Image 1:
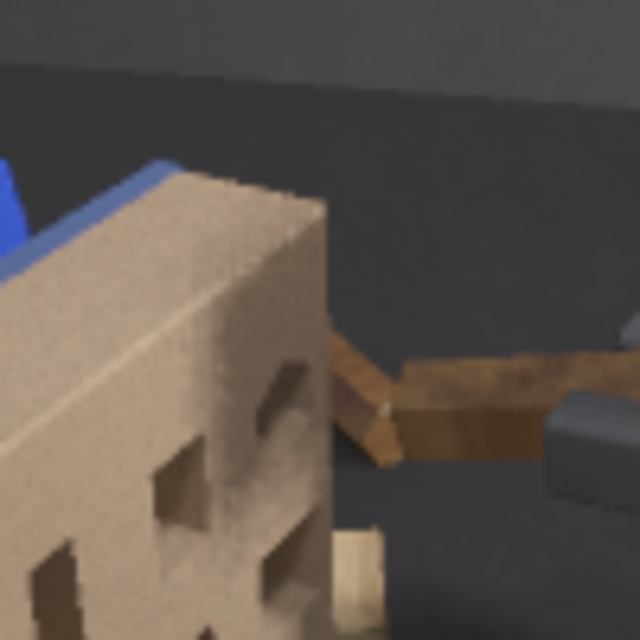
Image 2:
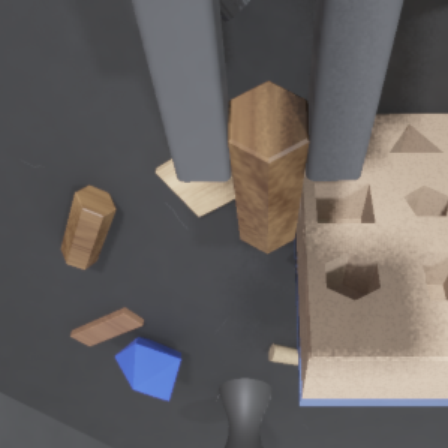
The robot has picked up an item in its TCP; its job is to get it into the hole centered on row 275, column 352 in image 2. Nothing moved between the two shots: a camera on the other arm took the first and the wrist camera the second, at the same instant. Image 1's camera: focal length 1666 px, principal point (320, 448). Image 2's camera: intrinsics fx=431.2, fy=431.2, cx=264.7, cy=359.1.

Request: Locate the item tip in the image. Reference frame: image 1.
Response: (417, 412)
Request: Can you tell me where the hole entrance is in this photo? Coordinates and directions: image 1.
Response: (285, 413)
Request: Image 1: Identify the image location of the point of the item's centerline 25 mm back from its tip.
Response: (536, 408)
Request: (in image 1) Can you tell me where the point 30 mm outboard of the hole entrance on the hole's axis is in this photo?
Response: (441, 458)
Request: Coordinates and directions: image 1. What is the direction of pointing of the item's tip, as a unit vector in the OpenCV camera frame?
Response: [-0.81, 0.02, 0.59]
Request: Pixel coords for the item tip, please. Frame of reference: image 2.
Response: (267, 225)
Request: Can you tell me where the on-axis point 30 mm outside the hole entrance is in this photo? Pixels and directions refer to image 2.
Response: (370, 206)
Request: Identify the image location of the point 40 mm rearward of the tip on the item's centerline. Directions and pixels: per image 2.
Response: (268, 146)
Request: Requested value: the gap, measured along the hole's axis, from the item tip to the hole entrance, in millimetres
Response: 10.8 mm
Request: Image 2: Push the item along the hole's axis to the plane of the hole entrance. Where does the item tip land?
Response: (267, 248)
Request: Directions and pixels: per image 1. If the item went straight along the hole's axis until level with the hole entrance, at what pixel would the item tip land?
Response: (366, 398)
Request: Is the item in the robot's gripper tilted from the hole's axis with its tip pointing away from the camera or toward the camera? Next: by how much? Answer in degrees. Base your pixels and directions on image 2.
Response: Away, 18°
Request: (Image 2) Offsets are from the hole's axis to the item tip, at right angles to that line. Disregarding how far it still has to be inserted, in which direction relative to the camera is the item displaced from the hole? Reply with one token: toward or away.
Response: away
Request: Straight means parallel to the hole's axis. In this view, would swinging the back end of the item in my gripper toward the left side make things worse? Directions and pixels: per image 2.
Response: No
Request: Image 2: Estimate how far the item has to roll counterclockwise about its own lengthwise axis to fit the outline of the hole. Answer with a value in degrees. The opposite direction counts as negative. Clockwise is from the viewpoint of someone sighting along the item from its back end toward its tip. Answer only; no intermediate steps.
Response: -1
